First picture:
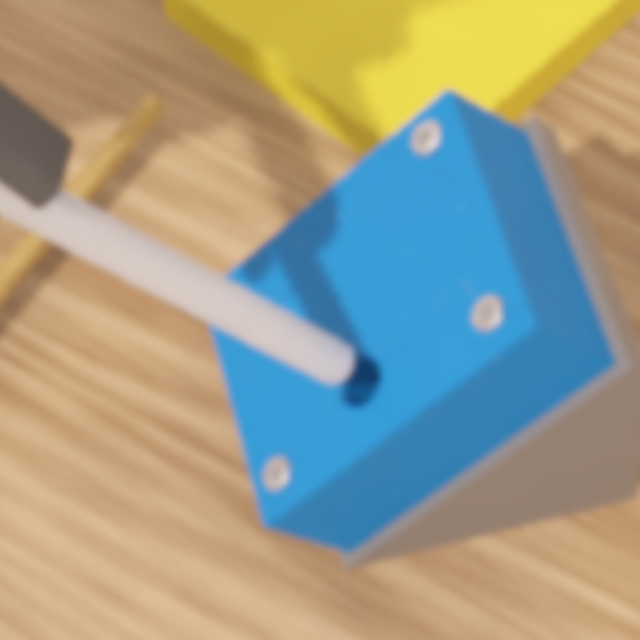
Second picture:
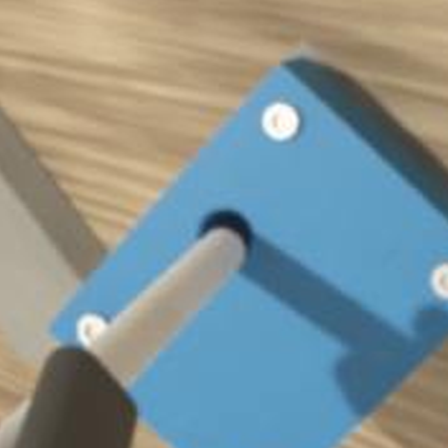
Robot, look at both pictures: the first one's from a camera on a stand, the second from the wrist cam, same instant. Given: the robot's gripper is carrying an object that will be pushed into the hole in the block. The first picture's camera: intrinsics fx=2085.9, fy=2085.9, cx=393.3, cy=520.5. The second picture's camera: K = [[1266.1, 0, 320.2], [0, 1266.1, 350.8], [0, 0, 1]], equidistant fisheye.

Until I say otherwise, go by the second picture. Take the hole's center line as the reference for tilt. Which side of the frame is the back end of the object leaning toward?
Left

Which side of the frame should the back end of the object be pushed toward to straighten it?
Right

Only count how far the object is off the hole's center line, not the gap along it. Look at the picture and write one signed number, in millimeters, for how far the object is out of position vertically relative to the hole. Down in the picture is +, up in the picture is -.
+1.0 mm

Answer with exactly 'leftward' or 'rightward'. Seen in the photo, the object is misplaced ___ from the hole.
rightward

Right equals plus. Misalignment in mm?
0.6 mm

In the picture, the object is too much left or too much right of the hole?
Too much right

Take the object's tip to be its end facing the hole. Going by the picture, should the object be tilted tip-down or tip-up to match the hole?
tip-down

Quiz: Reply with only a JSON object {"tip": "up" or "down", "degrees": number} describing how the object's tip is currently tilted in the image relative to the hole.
{"tip": "up", "degrees": 4}

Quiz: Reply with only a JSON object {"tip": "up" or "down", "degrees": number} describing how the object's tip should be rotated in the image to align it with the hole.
{"tip": "down", "degrees": 4}
